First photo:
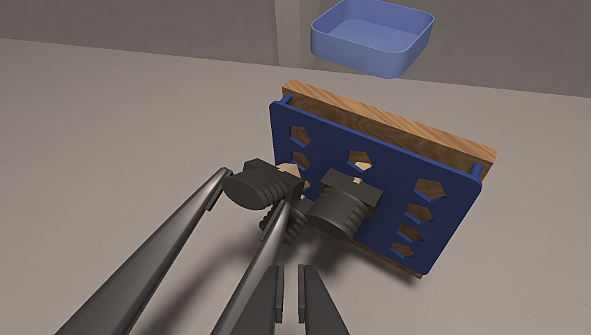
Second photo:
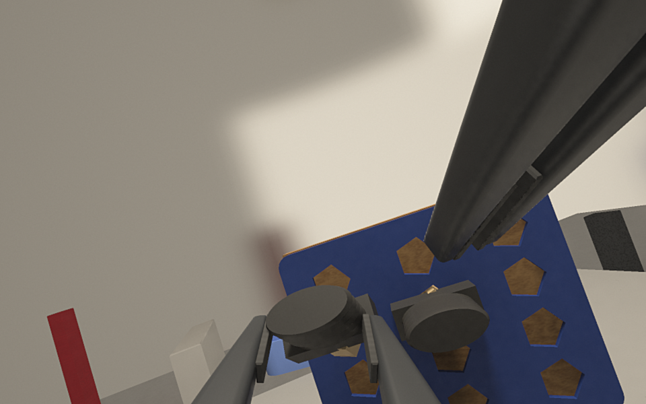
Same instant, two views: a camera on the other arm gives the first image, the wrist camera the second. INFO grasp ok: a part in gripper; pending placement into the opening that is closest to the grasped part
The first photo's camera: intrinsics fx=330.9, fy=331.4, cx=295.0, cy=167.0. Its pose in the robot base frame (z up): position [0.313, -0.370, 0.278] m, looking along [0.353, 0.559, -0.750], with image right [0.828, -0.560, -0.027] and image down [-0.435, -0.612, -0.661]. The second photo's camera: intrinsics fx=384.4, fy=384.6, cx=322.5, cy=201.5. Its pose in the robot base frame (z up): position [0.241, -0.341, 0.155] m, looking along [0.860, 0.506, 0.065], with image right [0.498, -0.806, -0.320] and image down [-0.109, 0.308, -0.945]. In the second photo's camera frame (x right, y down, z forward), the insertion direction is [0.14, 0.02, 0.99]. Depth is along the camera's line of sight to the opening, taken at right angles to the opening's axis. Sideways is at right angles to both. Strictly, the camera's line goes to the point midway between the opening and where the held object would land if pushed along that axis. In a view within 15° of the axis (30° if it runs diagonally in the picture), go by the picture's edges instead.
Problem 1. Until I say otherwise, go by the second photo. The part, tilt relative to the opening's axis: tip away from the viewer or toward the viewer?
Away
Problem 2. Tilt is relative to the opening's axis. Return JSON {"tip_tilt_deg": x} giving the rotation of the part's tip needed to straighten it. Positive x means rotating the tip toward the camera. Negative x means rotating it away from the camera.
{"tip_tilt_deg": 26}
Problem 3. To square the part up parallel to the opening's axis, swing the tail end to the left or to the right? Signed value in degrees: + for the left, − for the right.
-17
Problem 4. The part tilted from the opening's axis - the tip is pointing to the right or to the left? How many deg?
Right, 17 degrees
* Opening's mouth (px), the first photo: [299, 160]
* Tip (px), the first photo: [291, 173]
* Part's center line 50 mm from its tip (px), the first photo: [245, 192]
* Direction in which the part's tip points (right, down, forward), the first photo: [0.50, -0.20, 0.84]
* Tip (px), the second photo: [346, 340]
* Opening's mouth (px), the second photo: [347, 331]
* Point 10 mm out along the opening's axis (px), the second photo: [345, 338]
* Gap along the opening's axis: 12.7 mm
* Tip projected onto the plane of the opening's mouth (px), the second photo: [348, 332]
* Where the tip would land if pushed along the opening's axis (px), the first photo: [300, 161]
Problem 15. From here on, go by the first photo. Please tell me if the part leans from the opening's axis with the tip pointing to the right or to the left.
Right
